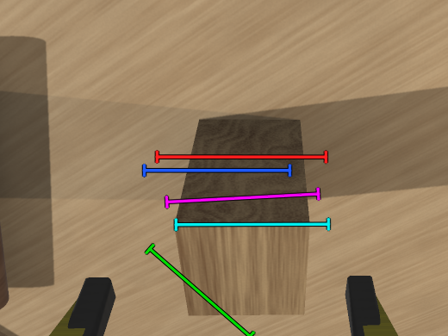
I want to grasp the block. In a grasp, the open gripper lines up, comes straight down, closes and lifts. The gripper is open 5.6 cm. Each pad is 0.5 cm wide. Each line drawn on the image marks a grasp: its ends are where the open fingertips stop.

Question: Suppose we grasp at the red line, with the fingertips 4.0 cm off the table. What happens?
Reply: The fingers miss it, and close on air.
